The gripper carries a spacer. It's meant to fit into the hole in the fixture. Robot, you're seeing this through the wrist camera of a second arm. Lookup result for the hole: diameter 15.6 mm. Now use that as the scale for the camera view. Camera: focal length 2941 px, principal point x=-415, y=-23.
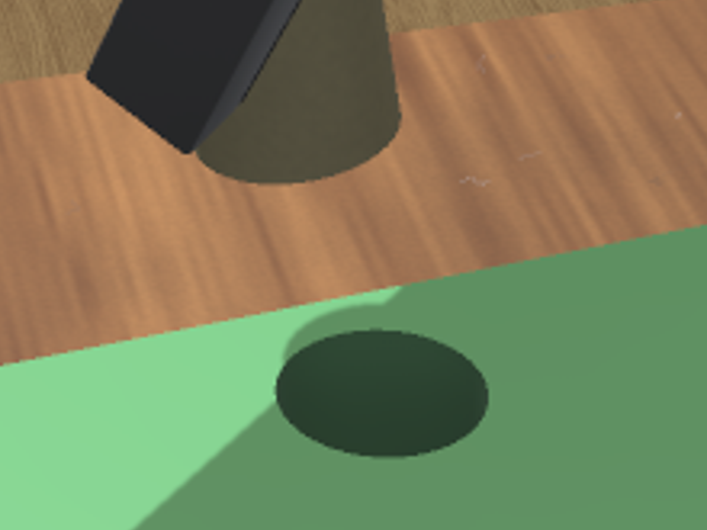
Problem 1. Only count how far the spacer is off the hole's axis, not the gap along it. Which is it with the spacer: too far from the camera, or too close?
Too far from the camera, 3.8 mm.

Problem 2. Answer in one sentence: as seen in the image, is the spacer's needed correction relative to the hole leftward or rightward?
Its needed correction is rightward.

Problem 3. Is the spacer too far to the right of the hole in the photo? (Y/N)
N

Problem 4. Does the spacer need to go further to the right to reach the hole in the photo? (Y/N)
Y

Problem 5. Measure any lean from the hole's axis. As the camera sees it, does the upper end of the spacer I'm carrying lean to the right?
No

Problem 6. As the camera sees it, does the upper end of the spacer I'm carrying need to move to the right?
Yes
